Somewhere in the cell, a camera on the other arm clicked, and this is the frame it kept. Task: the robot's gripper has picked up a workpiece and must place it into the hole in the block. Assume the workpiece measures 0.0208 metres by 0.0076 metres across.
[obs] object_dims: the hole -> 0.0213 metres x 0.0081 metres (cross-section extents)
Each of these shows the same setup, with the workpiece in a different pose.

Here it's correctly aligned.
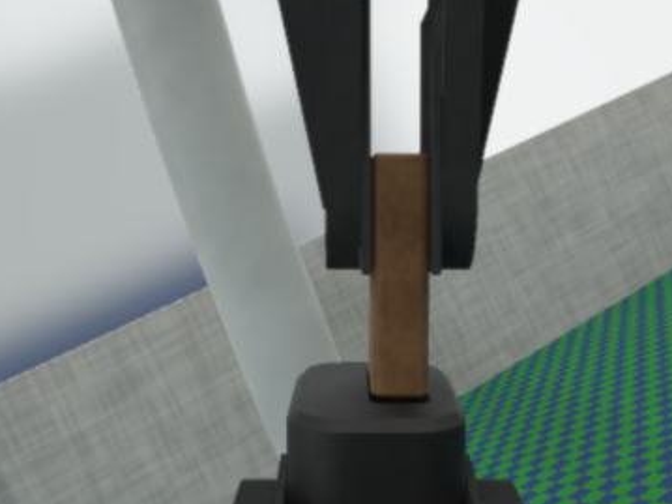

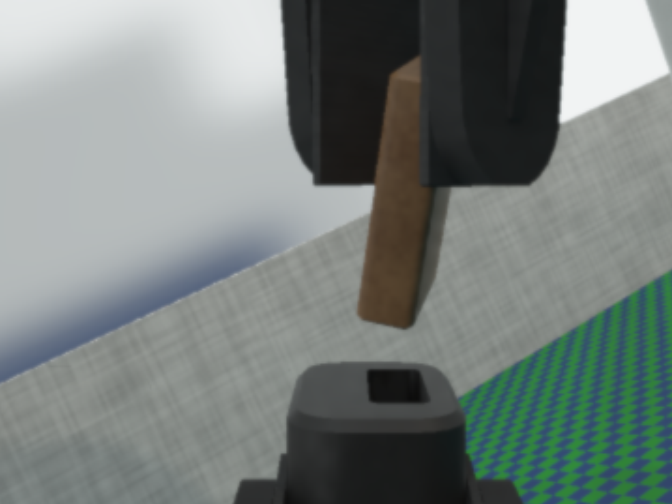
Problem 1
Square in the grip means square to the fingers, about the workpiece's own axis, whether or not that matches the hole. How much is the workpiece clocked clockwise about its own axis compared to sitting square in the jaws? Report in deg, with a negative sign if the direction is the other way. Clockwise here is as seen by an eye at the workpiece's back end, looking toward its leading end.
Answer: -30
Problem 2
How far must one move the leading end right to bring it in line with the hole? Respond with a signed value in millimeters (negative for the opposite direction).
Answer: 0
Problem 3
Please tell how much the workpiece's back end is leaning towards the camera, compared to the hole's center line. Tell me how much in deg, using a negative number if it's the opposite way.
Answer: 16

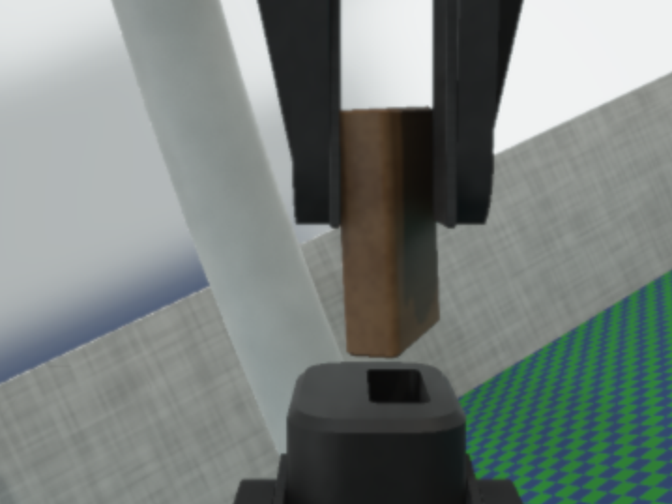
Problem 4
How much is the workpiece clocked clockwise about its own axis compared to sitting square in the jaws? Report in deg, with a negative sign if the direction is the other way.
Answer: 21
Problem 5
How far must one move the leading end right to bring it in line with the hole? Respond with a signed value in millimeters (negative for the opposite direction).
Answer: 0
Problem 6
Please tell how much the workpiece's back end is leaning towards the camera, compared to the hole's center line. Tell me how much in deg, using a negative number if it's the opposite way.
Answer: 5

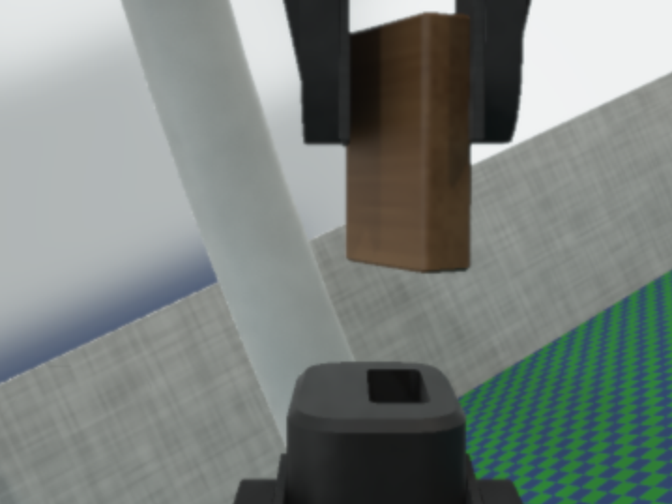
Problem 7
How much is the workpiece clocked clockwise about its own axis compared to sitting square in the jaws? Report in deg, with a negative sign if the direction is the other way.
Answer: -30
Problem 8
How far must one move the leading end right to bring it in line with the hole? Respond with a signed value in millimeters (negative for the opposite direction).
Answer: -1
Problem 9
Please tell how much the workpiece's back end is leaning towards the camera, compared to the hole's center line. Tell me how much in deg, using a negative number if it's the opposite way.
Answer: 0

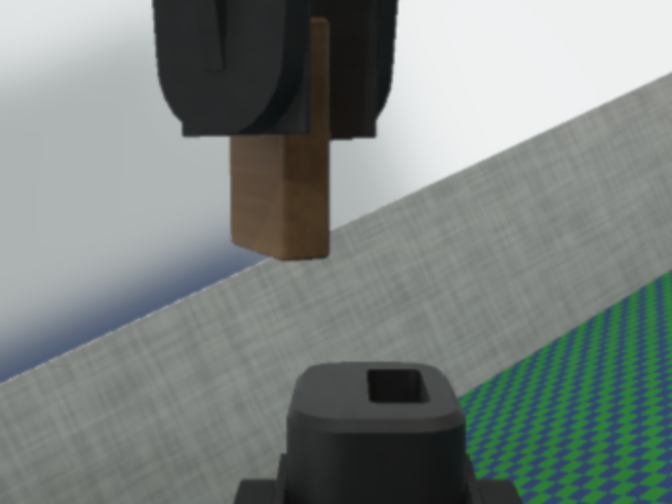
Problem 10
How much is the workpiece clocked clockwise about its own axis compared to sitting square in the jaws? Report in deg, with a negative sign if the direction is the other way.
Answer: 30
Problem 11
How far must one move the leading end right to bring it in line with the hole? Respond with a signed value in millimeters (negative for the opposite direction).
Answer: 17
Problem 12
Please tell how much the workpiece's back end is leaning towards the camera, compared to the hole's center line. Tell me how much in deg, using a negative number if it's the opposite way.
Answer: 3

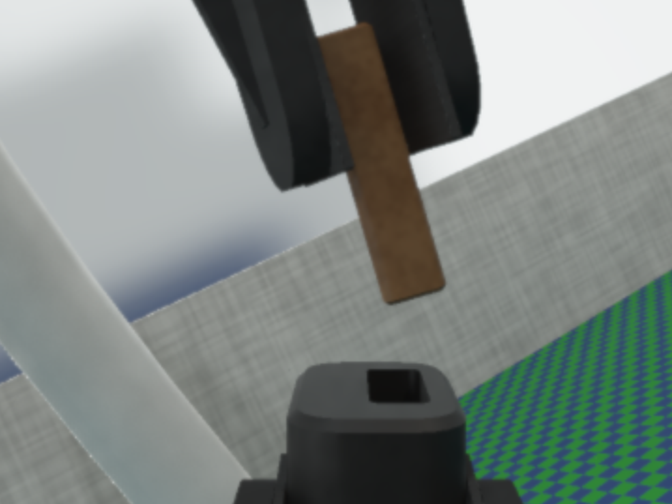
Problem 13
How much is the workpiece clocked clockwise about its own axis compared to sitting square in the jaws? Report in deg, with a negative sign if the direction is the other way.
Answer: 17
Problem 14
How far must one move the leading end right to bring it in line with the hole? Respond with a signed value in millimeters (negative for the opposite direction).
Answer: -2
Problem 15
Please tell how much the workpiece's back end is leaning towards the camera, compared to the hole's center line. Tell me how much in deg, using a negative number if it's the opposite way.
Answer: 0

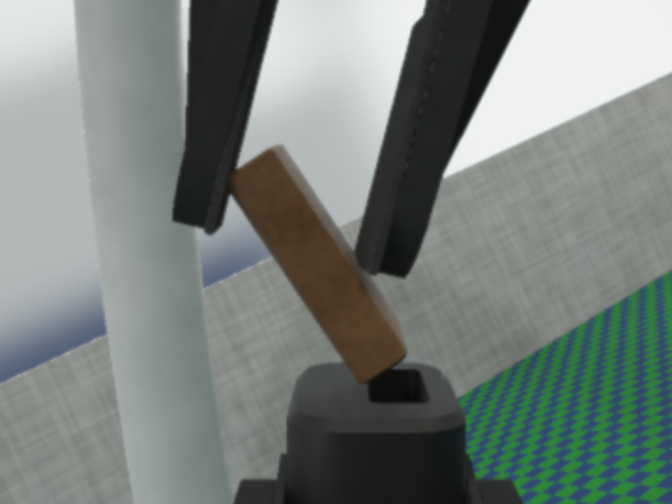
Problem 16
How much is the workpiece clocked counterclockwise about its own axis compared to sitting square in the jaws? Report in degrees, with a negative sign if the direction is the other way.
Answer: -6
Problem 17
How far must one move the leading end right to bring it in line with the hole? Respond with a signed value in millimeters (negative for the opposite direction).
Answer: 2
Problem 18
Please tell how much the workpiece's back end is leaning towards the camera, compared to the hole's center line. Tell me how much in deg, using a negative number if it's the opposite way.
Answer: 6
